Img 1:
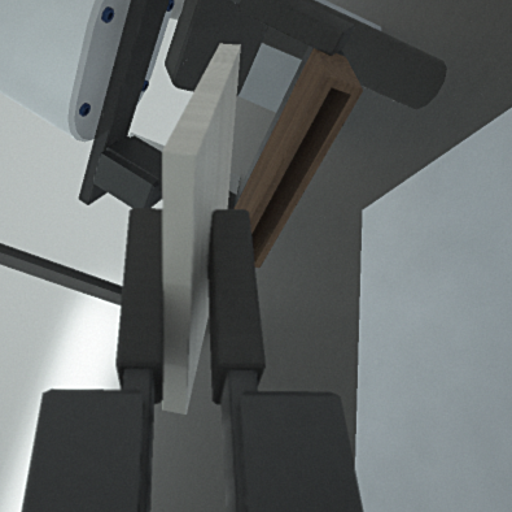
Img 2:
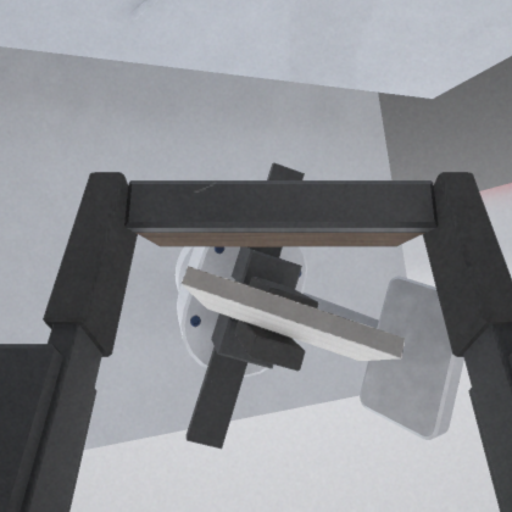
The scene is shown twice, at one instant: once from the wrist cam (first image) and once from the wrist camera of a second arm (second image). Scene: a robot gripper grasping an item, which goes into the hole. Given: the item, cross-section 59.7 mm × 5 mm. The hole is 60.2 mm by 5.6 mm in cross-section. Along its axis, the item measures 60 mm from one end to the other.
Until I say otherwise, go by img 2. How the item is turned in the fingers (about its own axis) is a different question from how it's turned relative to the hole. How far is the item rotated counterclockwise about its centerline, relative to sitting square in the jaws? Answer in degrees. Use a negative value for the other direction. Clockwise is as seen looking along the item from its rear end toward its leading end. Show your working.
Across its leading end, its midline runs from [184, 274] to [403, 348]
Square in the fingers, that would run from [184, 274] to [403, 348]
So it's rolled about 0°
=> 0

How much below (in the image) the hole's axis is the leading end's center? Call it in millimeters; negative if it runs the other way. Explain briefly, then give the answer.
Leading end at [290, 310], hole at [278, 228]
Gap along the axis ≈ 1.3 mm
Pushed straight in, it lands at [290, 310]
Its miss has a component of 82.2 px down in the image
Scale that way ≈ 3.87 px/mm
Offset = 82.2 / 3.87 = 21.2 mm
=> 21.2

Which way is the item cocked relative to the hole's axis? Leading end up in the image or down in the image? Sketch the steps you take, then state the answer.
Leading end at [290, 310]
50 mm back along its center line: [284, 325]
If it were straight, that would be at [284, 309]
The difference has a component of 15.9 px down in the image
At about 2.96 px/mm, that's 15.9 / 2.96 = 5.4 mm
Its rear end leans asin(5.4 / 50) = 6° that way, so its leading end points up in the image
=> up

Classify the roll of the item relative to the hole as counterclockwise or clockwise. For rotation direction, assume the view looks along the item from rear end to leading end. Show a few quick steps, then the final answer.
Across its leading end, its midline runs from [184, 274] to [403, 348]
Matched to the hole, that would run from [176, 310] to [404, 310]
So it's rolled about 18° counterclockwise
=> counterclockwise

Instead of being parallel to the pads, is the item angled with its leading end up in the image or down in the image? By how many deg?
up, 12°
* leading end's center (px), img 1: [222, 153]
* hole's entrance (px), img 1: [288, 185]
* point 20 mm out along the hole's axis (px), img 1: [295, 227]
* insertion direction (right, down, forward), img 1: [0.11, -0.54, 0.83]
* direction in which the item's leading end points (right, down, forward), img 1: [0.21, -0.50, 0.84]
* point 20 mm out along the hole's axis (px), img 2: [276, 238]
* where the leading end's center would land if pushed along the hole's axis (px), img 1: [222, 151]
